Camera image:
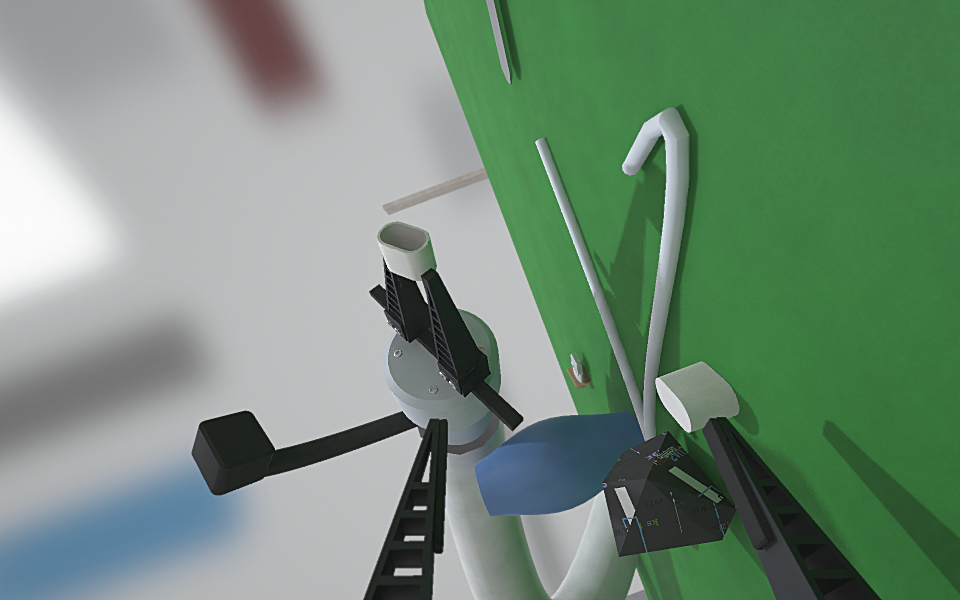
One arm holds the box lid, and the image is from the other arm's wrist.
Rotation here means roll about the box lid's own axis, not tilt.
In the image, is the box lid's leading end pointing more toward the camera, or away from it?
toward
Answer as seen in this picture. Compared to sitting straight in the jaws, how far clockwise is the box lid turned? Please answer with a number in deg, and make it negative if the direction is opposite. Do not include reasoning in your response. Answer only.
-18.6
